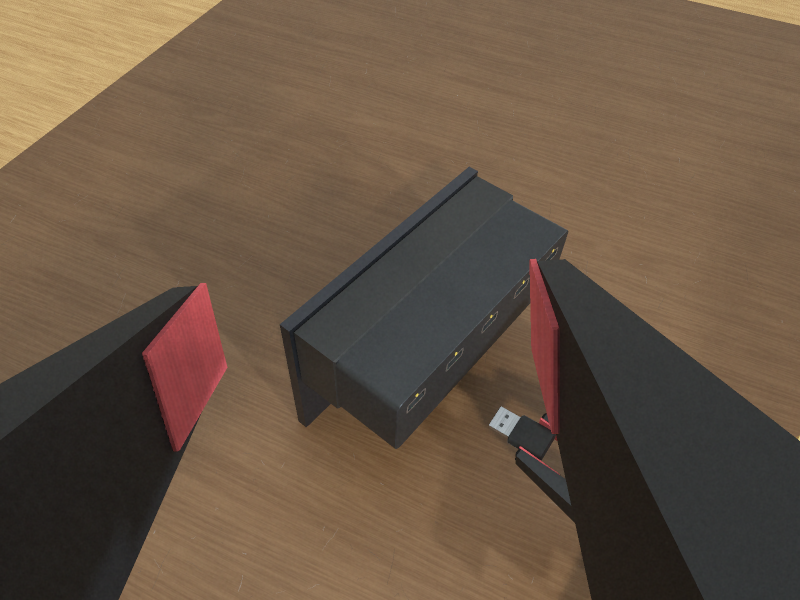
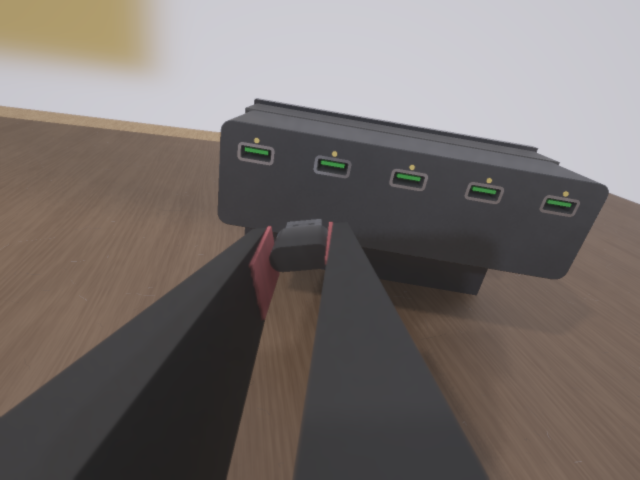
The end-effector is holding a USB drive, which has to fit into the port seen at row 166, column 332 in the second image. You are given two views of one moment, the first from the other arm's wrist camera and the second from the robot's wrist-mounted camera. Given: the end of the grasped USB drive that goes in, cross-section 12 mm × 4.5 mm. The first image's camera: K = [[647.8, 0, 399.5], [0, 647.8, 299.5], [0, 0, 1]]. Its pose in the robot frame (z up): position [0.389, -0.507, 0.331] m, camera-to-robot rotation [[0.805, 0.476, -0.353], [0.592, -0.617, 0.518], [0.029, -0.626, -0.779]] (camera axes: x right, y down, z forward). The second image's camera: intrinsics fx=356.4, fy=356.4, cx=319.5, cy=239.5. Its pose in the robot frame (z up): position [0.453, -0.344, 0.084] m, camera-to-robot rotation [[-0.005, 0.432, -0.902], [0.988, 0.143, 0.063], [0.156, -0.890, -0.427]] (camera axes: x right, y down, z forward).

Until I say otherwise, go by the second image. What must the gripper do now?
Swing the USB drive's rear end 7 deg to the far side, pivoting on its leading end. Twist it 15 deg clockwise, as seen from its rear end. Shift the USB drive 5.7 mm right and 14.7 mm to the near side. Then slide it straight in.
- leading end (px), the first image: [495, 416]
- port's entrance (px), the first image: [454, 359]
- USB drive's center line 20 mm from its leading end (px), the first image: [529, 436]
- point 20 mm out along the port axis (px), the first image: [486, 380]
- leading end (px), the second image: [305, 226]
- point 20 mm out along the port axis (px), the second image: [330, 180]
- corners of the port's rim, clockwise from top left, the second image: [318, 158], [348, 163], [346, 175], [316, 170]
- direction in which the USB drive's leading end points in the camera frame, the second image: [0.01, -0.32, 0.95]
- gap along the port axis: 32.3 mm
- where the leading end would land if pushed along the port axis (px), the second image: [312, 197]
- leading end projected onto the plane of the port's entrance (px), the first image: [445, 381]
